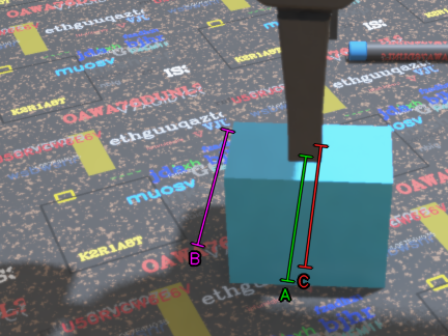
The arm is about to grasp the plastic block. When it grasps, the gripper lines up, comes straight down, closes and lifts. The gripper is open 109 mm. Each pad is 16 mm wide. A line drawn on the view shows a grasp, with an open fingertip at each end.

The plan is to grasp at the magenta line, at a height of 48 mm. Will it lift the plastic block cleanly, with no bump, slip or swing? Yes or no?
No
